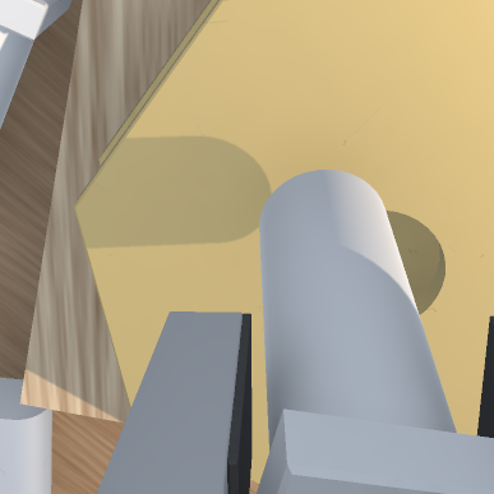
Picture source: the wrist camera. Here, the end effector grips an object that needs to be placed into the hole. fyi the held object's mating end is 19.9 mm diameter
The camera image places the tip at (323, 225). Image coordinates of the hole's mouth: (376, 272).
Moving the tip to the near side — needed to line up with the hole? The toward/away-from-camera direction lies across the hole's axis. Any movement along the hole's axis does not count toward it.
no
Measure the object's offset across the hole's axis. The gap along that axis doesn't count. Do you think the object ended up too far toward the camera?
Yes
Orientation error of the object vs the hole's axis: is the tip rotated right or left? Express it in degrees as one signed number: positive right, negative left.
-2
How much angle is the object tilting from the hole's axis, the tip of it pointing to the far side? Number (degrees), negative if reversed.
-5
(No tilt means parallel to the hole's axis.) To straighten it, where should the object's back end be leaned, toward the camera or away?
It should be leaned toward the camera.
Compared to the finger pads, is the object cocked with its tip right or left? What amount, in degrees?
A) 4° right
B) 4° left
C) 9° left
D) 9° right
B
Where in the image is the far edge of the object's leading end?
(332, 277)
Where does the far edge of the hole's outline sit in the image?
(385, 329)
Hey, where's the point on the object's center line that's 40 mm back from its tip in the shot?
(359, 427)
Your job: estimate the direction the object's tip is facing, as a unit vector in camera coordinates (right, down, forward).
[-0.06, -0.42, 0.91]
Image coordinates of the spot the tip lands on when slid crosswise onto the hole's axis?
(384, 311)
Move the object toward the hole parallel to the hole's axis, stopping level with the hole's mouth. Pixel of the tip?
(319, 191)
